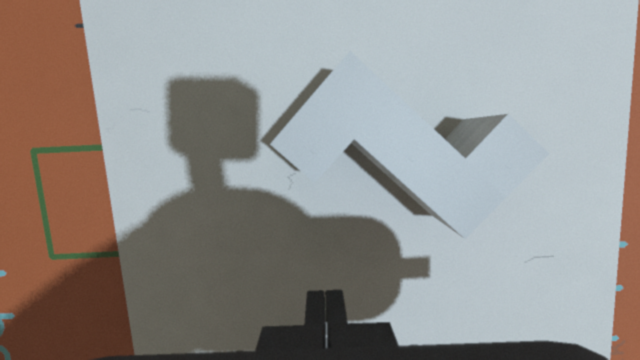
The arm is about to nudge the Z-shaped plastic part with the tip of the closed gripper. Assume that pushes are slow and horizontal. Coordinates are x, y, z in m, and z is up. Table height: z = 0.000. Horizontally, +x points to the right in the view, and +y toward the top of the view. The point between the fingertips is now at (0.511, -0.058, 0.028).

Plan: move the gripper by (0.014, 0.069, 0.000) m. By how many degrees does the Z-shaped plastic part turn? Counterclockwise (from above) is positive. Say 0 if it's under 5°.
-23
